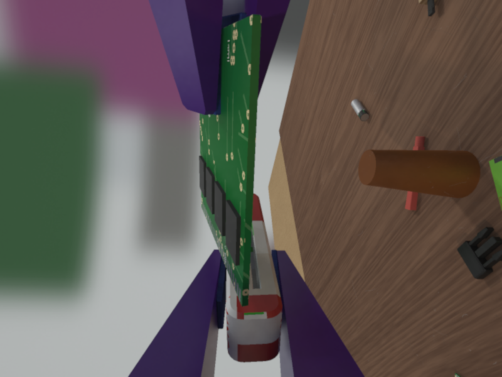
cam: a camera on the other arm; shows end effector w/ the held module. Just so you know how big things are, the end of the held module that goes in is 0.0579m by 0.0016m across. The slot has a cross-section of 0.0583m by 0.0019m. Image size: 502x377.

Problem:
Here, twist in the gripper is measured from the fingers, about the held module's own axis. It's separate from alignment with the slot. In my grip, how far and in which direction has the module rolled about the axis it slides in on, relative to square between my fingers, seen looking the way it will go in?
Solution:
16° clockwise
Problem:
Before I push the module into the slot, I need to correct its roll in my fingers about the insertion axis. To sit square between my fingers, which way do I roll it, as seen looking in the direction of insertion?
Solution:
Counterclockwise
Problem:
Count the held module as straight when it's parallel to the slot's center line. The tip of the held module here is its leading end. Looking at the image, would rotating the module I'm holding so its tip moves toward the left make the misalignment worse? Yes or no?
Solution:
Yes
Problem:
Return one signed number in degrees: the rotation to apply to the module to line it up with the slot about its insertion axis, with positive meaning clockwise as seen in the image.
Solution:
14
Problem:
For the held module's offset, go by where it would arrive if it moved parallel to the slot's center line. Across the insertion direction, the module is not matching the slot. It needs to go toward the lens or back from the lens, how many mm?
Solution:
Back from the lens, 11.4 mm.
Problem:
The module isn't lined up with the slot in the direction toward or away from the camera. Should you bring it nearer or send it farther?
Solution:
Farther
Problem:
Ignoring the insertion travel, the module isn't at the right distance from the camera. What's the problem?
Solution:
It's too close to the camera.
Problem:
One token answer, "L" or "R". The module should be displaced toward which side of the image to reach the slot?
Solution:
R
